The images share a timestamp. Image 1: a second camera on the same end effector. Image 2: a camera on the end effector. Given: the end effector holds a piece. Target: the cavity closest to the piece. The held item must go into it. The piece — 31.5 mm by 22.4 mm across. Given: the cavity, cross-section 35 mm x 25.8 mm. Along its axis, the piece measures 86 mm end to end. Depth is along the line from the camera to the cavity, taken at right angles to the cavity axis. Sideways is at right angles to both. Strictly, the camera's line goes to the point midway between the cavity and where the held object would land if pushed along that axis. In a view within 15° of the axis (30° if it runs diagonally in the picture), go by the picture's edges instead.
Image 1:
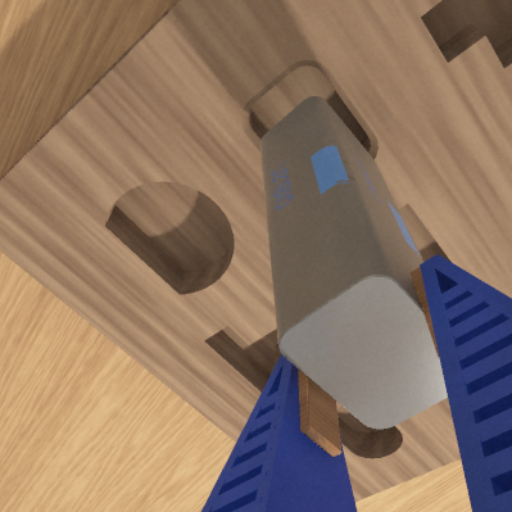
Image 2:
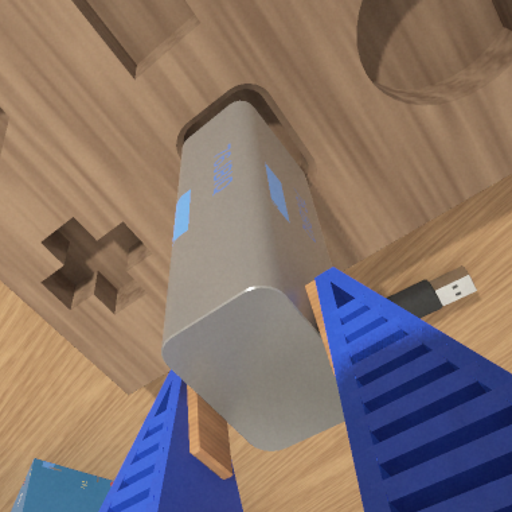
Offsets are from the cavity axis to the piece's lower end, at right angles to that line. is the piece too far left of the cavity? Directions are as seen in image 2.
yes
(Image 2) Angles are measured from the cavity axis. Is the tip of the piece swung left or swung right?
It's swung right.
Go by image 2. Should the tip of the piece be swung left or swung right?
It should be swung left.
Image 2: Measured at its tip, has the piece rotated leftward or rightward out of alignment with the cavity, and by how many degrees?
Rightward, 3°
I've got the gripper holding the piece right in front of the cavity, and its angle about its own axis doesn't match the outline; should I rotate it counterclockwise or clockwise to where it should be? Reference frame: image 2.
Rotate it 2° clockwise.
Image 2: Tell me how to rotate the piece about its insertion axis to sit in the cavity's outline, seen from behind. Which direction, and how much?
Clockwise, 2 degrees
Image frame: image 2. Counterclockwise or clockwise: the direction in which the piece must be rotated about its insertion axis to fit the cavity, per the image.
clockwise
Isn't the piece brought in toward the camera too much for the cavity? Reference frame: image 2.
Yes
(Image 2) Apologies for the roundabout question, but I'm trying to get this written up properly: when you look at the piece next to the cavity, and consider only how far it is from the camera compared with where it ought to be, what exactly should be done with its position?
Move it farther from the camera
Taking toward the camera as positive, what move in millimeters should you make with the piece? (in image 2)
-3 mm
